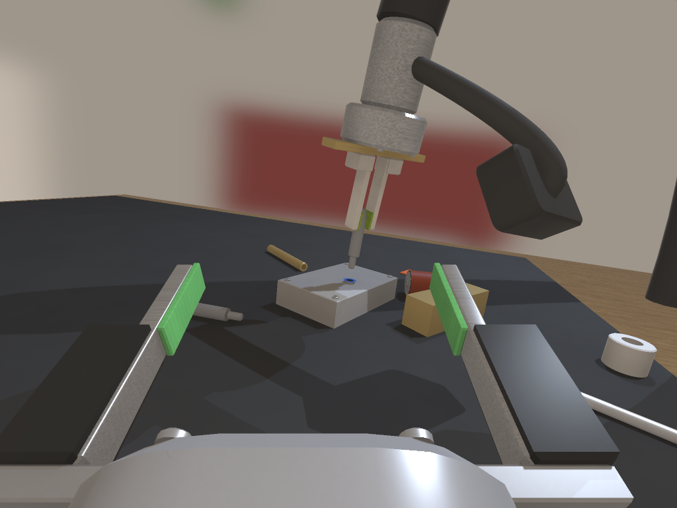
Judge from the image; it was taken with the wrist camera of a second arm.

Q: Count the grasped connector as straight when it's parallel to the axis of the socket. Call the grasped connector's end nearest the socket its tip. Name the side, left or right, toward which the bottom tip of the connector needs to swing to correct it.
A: right

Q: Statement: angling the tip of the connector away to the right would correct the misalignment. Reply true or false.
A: true

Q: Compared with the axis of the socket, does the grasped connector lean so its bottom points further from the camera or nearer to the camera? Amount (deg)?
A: 3° nearer

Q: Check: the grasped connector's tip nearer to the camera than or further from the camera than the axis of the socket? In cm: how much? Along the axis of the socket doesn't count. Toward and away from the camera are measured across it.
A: Unclear from this view: probably between 0.60 cm nearer and 0.70 cm further. A closer look or another angle would help.
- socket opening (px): (349, 280)
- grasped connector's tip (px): (351, 268)
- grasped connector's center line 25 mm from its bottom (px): (356, 239)
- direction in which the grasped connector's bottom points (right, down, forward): [-0.17, 0.97, 0.19]
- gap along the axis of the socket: 1.07 cm
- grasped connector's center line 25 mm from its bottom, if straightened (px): (354, 239)
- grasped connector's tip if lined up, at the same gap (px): (351, 268)
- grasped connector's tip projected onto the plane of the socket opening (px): (349, 280)
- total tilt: 5°
